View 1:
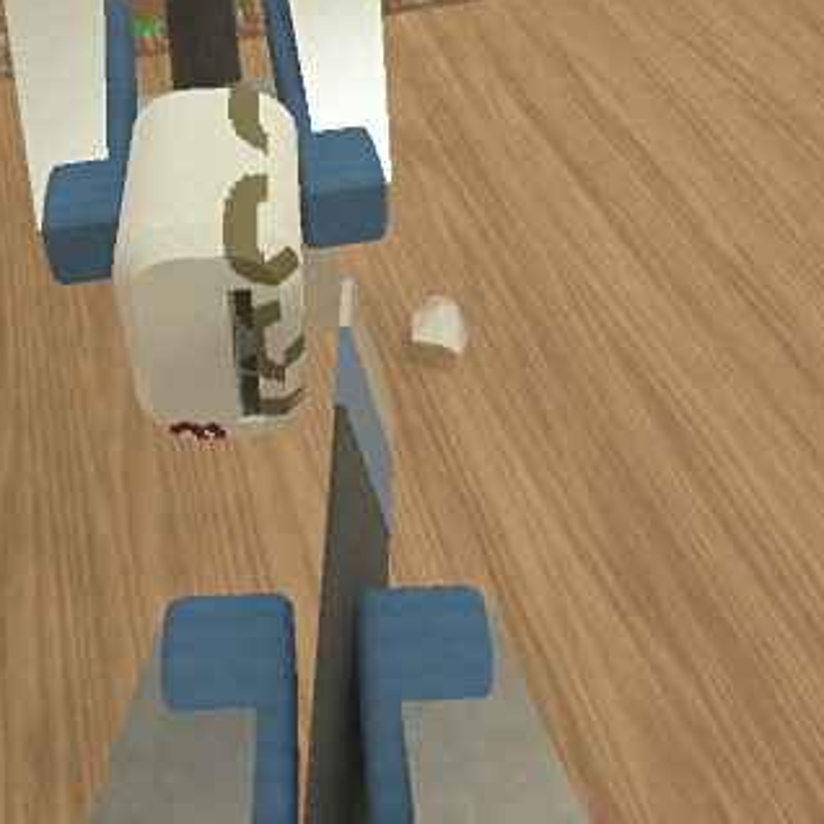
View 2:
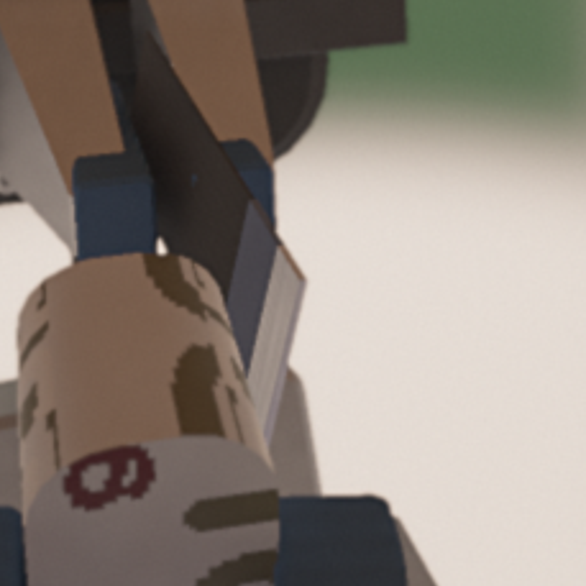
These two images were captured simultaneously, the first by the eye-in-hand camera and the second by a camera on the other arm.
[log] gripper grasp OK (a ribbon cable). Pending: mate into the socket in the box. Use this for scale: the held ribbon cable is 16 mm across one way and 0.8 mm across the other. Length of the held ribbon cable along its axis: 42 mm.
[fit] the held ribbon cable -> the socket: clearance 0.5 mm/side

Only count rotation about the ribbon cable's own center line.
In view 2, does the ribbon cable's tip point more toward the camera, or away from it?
toward

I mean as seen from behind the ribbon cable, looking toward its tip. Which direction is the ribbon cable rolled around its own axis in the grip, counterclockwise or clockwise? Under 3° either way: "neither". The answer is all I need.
counterclockwise

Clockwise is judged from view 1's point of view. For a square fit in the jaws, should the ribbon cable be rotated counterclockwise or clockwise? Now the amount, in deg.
clockwise, 12°

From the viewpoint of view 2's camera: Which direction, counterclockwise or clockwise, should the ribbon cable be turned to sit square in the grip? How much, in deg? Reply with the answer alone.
counterclockwise, 12°

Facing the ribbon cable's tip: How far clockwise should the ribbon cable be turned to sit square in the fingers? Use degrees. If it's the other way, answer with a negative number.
-12
